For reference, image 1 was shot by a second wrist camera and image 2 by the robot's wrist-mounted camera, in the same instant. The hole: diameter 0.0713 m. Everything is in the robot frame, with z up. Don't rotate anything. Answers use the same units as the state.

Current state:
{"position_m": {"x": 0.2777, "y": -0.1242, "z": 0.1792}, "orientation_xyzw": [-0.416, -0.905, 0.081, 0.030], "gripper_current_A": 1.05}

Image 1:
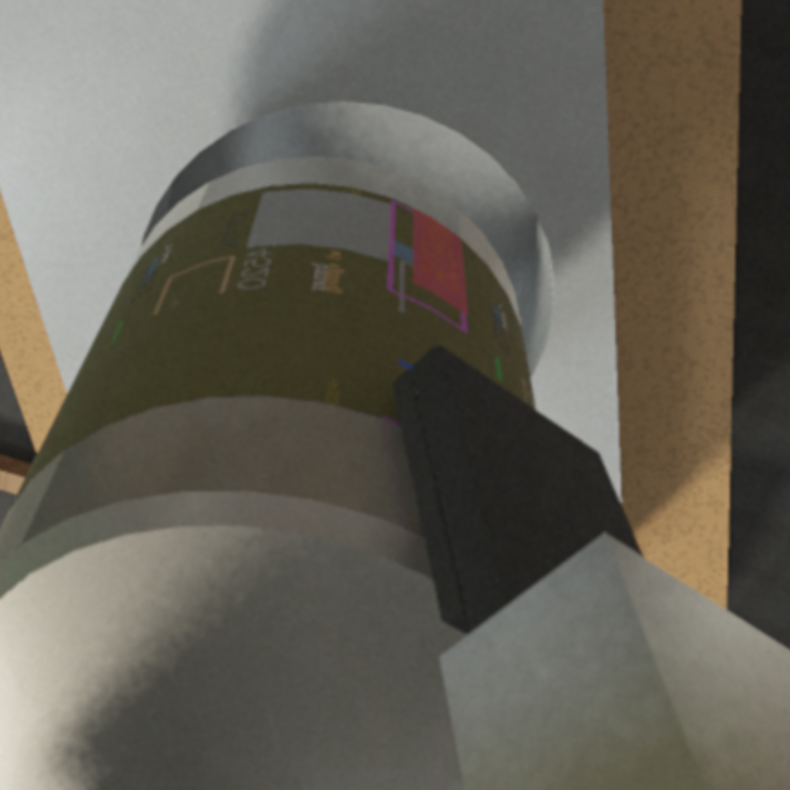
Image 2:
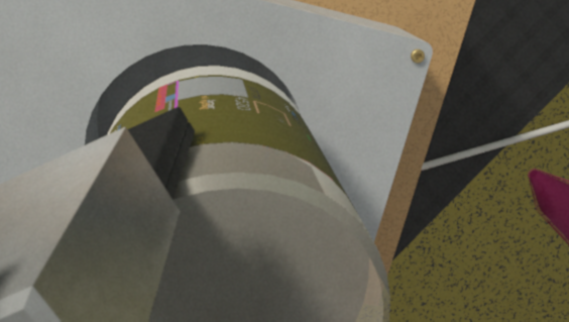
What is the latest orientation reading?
[-0.416, -0.905, 0.081, 0.030]
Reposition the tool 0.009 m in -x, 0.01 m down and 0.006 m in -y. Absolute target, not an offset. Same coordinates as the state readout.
{"x": 0.2687, "y": -0.1302, "z": 0.1692}
